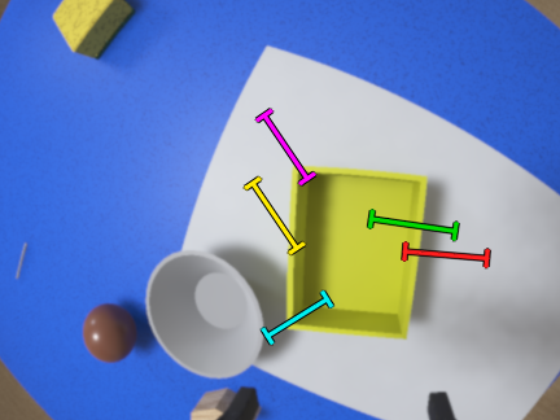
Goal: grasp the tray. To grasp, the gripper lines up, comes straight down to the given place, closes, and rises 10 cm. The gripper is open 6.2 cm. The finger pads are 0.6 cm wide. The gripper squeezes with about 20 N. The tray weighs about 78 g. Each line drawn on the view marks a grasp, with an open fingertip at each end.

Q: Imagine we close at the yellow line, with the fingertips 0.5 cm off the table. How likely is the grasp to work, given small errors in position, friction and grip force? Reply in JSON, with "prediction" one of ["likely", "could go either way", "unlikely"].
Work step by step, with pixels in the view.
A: Open fingertips: (252, 183) and (296, 248)
Way in: a finger hits the tray at (290, 255).
Answer: {"prediction": "unlikely"}
